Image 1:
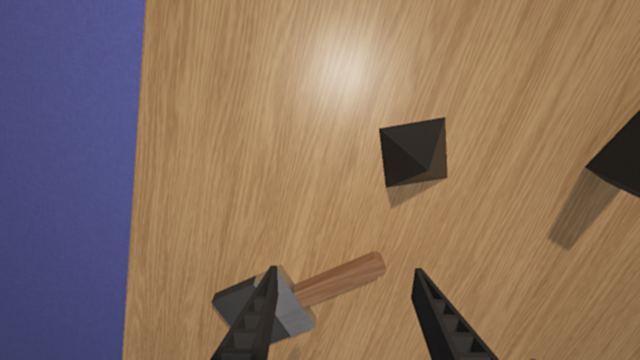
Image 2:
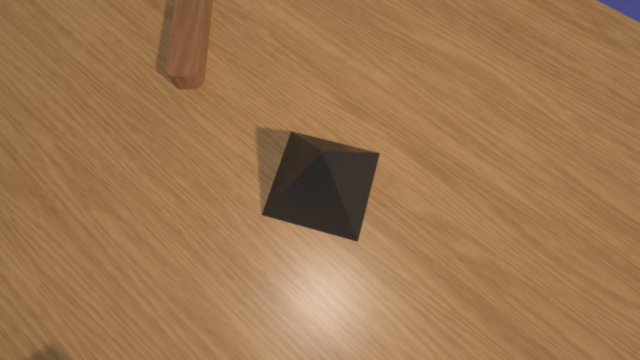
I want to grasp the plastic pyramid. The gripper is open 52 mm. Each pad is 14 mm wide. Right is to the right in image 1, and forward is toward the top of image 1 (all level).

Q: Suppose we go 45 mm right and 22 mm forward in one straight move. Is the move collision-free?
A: Yes.
